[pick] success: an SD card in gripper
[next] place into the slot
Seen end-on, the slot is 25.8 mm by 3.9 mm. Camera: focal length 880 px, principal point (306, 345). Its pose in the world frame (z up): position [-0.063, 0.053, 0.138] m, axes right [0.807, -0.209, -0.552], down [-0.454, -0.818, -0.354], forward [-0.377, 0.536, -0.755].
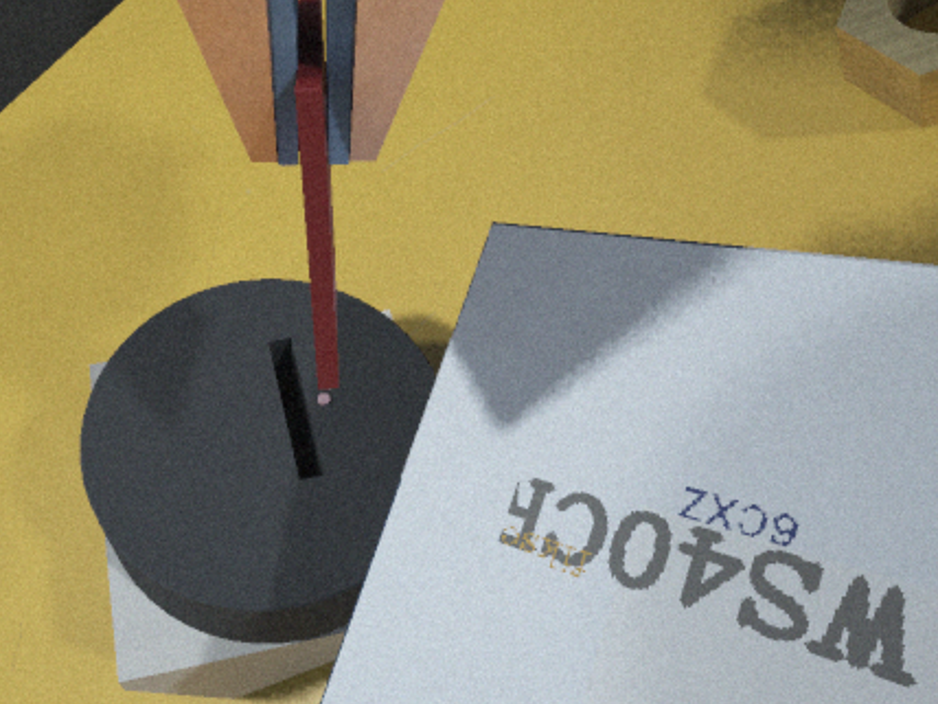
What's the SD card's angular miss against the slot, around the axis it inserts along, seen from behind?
12 degrees clockwise
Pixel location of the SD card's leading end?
(327, 314)
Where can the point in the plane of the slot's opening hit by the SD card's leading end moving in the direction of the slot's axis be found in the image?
(325, 480)
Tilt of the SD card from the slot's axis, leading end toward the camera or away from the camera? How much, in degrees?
toward, 16 degrees
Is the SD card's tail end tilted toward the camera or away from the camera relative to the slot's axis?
away
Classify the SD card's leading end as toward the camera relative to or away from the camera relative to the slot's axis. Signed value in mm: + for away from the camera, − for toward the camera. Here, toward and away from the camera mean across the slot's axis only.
-13
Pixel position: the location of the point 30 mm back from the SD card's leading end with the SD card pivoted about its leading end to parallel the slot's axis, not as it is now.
(330, 104)
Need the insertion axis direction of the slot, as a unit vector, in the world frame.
[-0.55, 0.00, -0.83]
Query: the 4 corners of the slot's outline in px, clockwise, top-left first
(268, 342), (290, 337), (324, 475), (299, 480)
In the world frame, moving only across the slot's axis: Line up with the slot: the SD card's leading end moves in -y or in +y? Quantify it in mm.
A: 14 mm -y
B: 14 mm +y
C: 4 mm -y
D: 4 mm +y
B
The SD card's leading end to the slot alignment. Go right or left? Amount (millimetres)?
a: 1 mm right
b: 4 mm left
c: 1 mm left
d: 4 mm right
b
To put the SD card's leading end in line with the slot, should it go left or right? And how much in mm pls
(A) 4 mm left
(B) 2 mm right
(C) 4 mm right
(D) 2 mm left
A
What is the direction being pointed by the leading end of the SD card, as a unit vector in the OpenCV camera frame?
[0.06, 0.75, 0.65]
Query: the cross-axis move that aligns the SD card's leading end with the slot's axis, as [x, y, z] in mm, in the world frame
[-1.5, 13.9, 1.0]
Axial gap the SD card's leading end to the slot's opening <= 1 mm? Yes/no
no
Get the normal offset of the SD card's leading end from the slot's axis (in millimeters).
14 mm
